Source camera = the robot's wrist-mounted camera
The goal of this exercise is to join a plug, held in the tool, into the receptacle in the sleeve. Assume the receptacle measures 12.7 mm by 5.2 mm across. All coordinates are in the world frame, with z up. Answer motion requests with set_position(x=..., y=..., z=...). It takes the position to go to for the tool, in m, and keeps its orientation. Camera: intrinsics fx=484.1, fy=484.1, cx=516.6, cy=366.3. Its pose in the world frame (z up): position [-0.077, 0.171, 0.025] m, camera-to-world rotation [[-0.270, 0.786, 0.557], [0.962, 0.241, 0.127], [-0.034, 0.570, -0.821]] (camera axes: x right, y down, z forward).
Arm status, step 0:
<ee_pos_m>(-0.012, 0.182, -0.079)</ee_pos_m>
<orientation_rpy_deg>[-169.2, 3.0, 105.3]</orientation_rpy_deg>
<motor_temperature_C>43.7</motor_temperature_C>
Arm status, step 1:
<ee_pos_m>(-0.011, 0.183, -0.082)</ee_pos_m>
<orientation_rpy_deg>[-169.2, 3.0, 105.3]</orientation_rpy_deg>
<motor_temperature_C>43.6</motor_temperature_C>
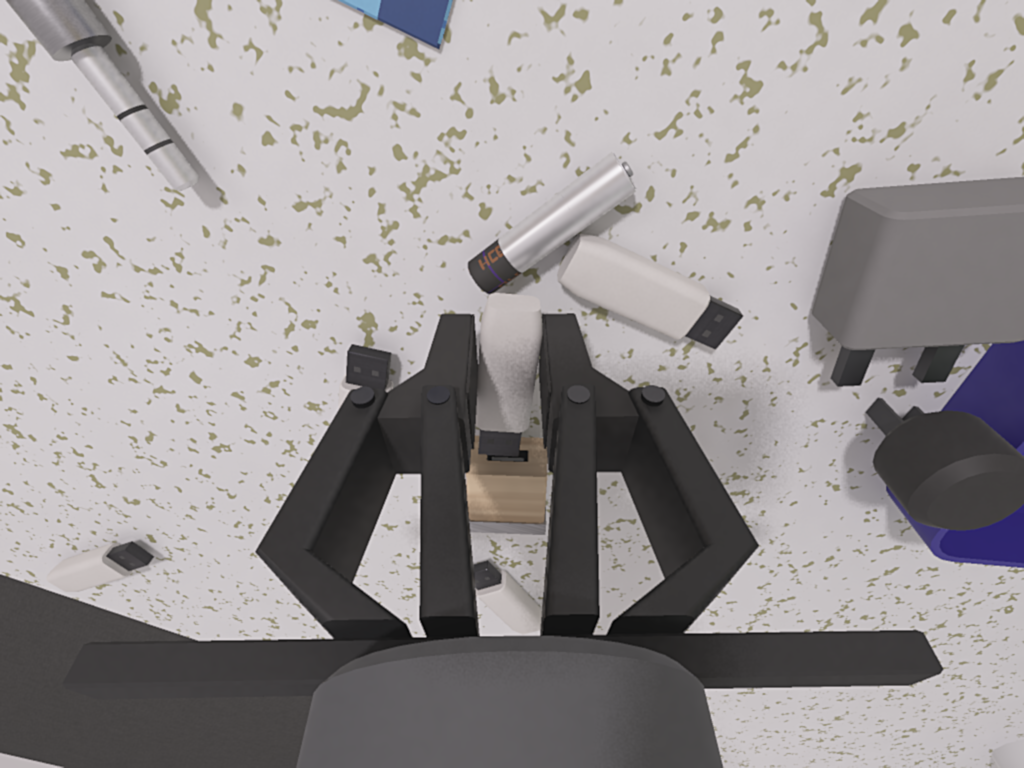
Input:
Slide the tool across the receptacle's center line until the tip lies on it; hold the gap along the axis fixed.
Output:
set_position(x=-0.012, y=0.186, z=-0.084)
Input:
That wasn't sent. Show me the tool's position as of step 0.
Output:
(-0.012, 0.182, -0.079)
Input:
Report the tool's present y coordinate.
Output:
0.183 m
